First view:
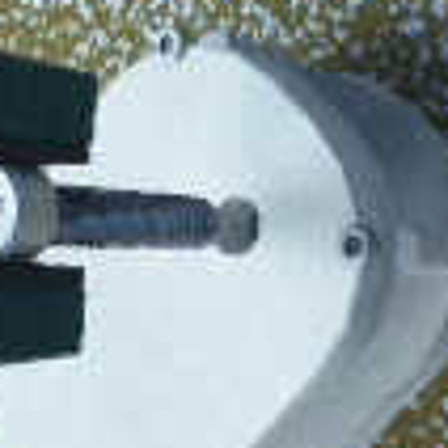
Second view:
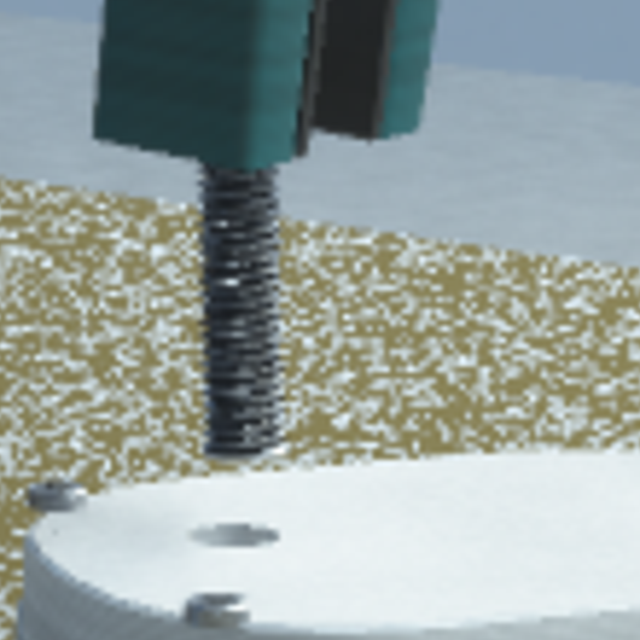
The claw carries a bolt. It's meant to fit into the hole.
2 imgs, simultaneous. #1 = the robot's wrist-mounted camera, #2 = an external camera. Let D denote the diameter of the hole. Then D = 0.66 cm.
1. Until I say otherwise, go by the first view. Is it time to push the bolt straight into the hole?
Not yet. Swing the bolt's rear end 4° away from the camera, pivoting on its leading end. Shift the bolt 0.7 mm toward the camera. Then push it straight in.
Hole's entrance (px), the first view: (234, 226)
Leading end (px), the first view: (196, 224)
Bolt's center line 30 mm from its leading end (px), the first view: (5, 212)
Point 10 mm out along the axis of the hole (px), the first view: (175, 222)
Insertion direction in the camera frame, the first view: [0.76, -0.03, 0.65]
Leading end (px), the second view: (245, 454)
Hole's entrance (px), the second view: (233, 535)
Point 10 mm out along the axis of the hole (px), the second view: (239, 392)
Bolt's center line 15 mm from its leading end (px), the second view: (239, 237)
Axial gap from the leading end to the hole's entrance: 5.8 mm
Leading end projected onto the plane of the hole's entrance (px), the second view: (241, 536)
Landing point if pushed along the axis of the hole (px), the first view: (229, 225)

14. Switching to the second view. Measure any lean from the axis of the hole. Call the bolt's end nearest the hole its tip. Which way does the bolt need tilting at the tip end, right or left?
Left

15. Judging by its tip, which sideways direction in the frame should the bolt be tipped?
Left
